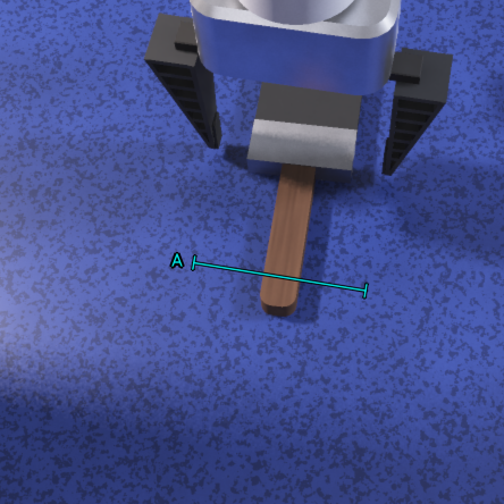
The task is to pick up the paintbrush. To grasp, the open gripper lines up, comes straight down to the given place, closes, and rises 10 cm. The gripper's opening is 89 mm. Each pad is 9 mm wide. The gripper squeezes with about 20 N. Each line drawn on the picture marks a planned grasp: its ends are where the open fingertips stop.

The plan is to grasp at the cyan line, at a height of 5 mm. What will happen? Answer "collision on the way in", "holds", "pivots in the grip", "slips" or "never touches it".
holds
